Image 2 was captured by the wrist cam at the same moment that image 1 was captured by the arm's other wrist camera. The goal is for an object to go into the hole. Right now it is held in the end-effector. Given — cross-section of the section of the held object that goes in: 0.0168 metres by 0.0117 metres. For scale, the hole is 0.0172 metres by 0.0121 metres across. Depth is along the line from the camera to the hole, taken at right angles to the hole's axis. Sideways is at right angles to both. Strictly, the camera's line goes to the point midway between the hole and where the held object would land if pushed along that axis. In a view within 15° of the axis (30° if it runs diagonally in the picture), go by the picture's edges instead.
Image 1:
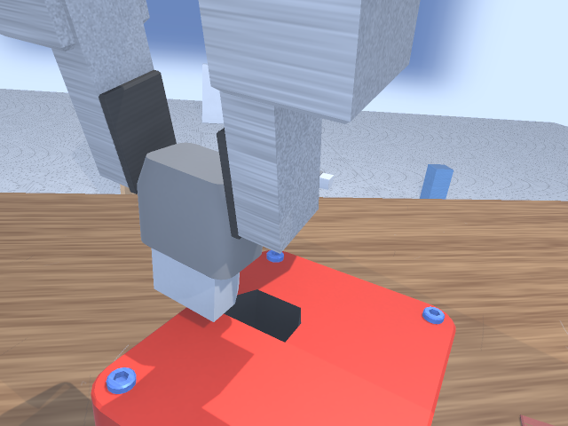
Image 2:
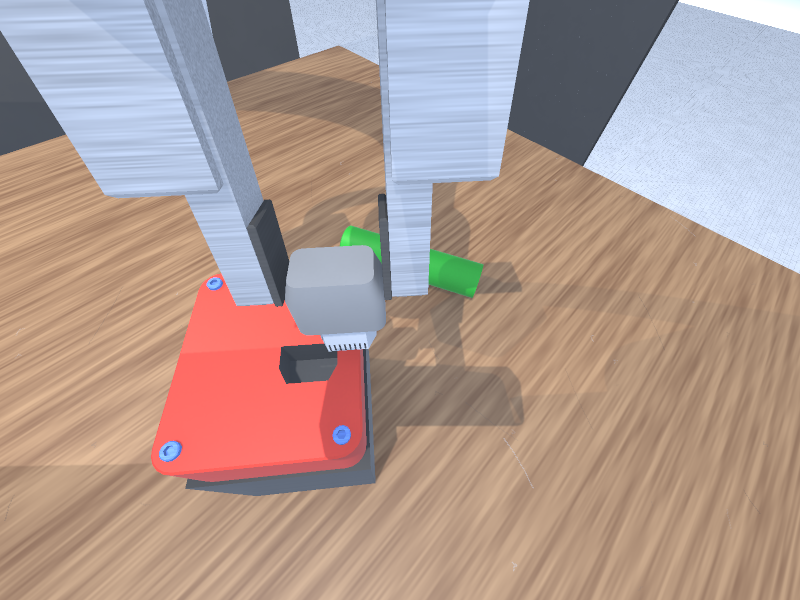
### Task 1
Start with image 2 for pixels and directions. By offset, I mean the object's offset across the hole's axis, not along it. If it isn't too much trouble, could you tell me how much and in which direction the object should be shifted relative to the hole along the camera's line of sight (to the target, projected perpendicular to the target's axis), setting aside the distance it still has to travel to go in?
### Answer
2.7 mm toward the camera
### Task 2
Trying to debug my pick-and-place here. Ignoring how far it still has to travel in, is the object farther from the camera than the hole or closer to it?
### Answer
Farther
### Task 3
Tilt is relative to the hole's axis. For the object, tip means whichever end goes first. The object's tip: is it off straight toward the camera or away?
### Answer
Toward, by 4°.
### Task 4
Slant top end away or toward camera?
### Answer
toward
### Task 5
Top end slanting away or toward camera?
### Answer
away
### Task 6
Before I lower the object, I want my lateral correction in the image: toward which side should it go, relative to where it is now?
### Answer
The left.
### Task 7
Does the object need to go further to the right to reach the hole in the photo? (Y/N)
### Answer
N
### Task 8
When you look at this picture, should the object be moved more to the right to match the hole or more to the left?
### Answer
left
